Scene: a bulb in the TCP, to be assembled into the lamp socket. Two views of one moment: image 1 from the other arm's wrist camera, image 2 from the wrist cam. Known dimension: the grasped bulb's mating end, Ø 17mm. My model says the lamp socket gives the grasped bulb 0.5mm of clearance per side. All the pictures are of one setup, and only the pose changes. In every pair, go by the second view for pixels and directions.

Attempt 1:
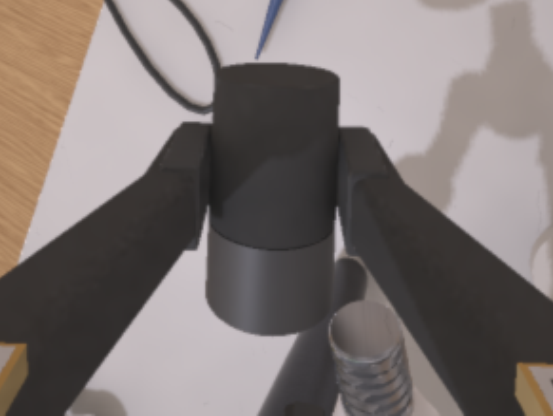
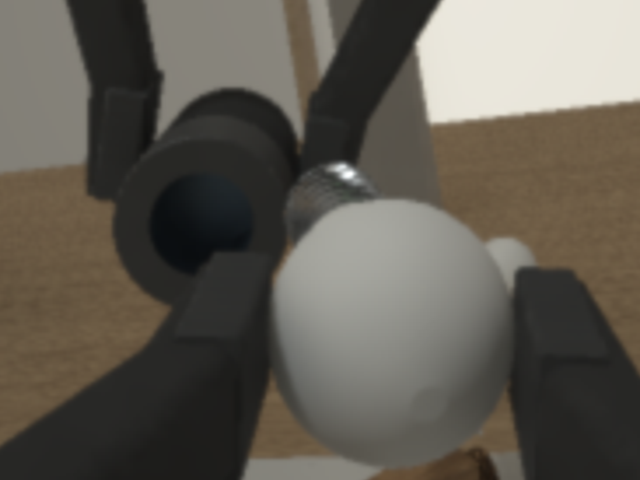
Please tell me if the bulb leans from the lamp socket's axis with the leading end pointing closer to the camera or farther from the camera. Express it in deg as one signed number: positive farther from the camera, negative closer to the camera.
-6
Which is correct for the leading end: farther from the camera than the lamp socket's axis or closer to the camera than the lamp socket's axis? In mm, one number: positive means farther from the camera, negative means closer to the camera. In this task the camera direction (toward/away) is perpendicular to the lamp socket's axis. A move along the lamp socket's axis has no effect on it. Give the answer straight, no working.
-8.0

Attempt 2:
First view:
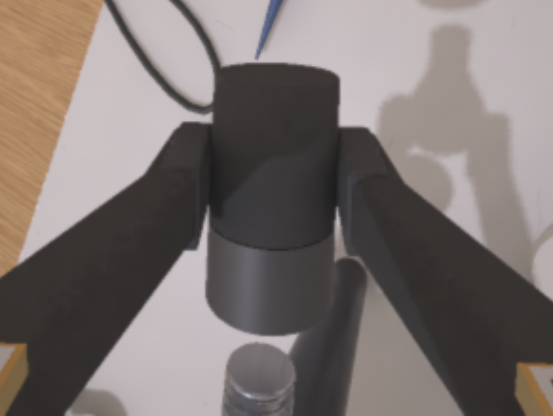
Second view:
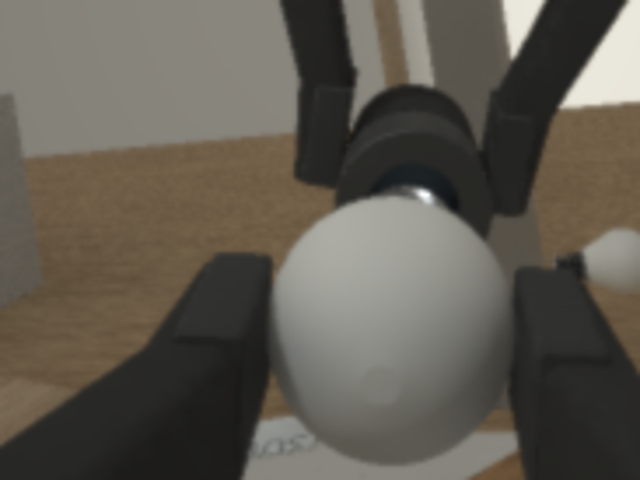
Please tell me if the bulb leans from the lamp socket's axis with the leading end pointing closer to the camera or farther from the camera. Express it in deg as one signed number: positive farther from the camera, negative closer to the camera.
0
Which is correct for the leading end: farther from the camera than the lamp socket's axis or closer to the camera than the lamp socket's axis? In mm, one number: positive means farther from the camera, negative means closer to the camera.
-1.3
